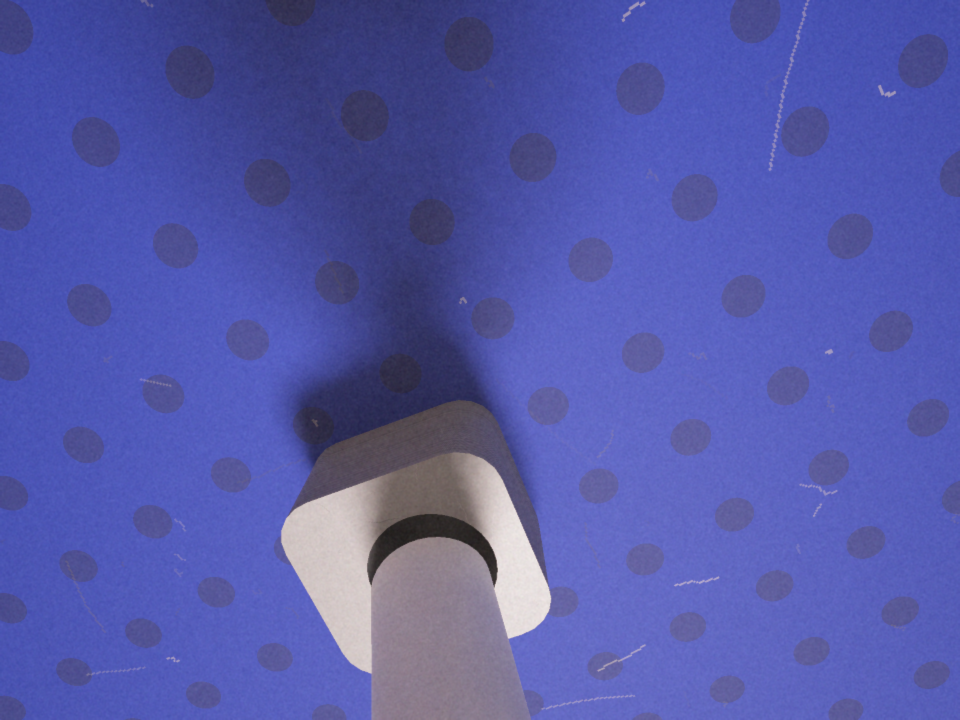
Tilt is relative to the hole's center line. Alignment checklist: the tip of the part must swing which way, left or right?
right

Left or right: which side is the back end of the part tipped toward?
Right

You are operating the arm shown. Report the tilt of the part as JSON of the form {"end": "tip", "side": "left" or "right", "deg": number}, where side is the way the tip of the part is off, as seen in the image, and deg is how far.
{"end": "tip", "side": "left", "deg": 9.4}

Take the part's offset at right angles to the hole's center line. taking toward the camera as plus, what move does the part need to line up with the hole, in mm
+2.5 mm

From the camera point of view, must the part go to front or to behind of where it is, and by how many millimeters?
To front, 2.5 mm
